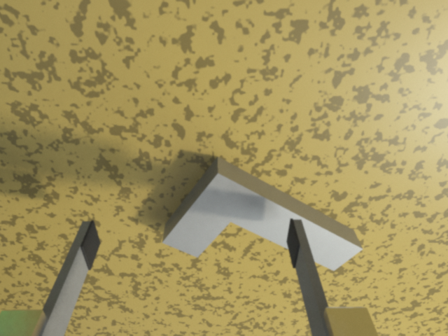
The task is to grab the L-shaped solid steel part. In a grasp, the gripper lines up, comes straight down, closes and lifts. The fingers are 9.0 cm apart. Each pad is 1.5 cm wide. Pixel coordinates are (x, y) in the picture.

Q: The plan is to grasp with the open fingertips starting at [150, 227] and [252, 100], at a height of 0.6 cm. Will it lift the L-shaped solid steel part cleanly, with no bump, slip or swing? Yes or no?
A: No
